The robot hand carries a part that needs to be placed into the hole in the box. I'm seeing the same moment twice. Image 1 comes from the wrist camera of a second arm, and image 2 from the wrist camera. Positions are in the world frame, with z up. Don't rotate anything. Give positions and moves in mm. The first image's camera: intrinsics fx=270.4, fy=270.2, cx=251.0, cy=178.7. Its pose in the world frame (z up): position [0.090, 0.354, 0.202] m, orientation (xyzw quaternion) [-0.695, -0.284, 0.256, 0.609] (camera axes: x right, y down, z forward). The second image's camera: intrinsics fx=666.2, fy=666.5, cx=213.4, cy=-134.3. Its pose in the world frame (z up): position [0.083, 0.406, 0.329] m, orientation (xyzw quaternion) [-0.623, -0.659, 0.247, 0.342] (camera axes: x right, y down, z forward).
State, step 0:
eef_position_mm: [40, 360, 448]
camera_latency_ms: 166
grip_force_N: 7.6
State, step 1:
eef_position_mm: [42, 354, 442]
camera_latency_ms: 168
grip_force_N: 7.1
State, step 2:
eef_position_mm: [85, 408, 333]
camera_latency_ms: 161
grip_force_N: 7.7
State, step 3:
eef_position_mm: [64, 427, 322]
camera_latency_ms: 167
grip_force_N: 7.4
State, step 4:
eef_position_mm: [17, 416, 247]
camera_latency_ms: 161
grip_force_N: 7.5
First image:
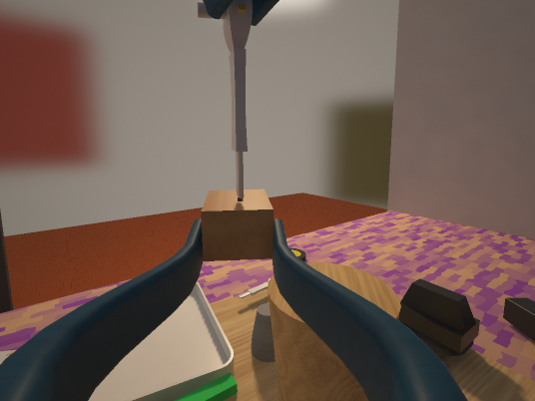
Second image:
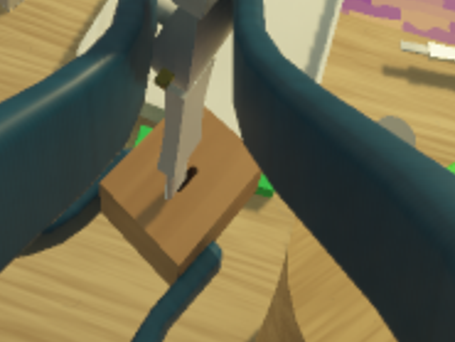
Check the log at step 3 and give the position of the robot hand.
[64, 427, 322]

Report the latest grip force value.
7.5 N

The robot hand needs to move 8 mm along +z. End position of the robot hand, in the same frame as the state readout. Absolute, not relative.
[17, 416, 255]
